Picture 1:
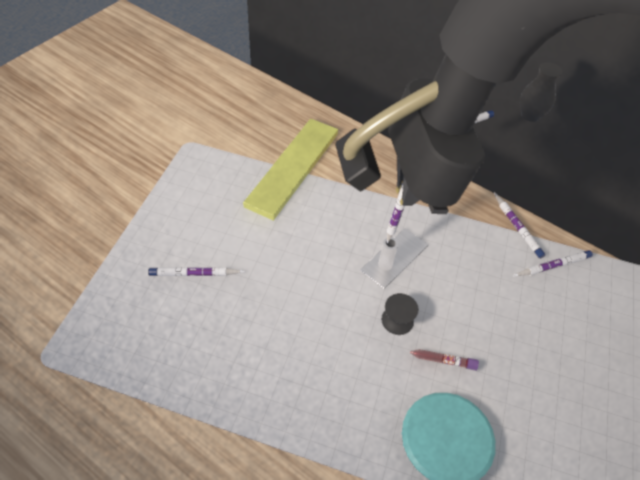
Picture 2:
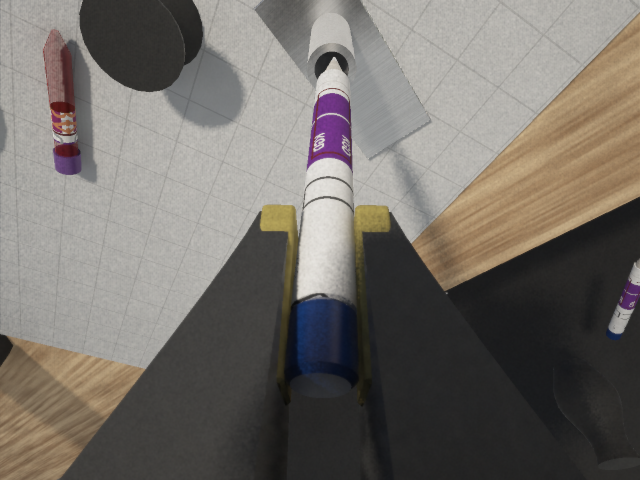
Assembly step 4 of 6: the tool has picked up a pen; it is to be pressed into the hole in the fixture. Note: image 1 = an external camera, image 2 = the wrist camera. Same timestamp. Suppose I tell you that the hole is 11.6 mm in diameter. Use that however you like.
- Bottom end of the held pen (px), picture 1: (387, 242)
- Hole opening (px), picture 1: (390, 243)
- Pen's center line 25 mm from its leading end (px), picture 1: (391, 229)
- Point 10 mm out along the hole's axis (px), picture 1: (392, 237)
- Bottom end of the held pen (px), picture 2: (334, 58)
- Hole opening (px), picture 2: (331, 70)
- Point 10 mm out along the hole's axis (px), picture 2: (331, 80)
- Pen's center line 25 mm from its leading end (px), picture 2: (332, 92)
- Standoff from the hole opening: 1 mm
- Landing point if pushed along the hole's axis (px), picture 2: (334, 57)
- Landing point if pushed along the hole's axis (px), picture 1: (387, 243)

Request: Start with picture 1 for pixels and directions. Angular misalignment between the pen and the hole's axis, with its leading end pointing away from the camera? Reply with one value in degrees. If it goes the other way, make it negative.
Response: 0

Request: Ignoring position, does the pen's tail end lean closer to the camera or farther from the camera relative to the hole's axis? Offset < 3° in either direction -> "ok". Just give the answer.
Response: ok

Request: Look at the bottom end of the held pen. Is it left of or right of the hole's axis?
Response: Left

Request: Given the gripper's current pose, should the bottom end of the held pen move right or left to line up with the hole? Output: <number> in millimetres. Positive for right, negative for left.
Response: 4

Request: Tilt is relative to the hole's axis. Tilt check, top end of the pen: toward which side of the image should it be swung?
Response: Left

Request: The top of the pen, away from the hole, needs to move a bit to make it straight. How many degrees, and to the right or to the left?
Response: 4° to the left
